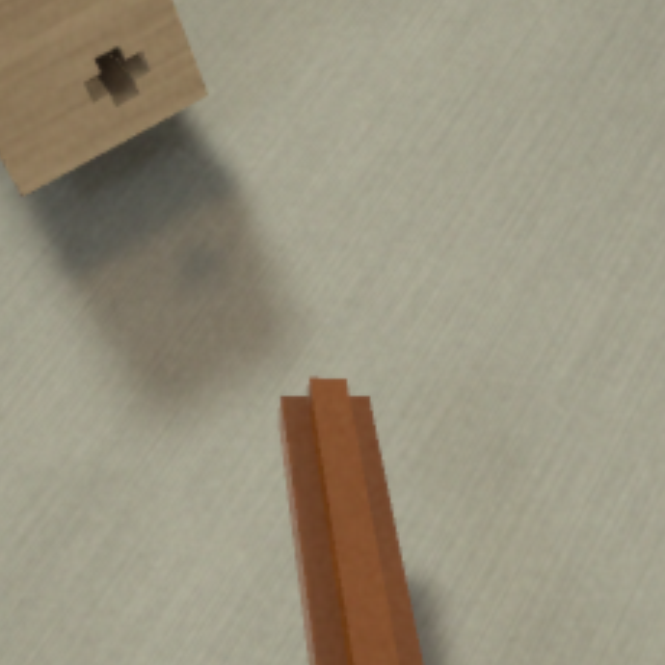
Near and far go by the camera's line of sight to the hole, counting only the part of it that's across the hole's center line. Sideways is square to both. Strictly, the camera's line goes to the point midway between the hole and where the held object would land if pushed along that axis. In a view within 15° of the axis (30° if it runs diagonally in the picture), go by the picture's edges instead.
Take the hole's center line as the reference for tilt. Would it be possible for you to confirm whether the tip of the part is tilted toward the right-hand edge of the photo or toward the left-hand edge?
It is tilted toward the right-hand edge.
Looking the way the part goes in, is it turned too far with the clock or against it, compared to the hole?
With it
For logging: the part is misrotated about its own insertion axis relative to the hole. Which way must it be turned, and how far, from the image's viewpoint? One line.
counterclockwise 19.9 degrees
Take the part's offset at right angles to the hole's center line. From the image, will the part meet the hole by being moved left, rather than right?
No
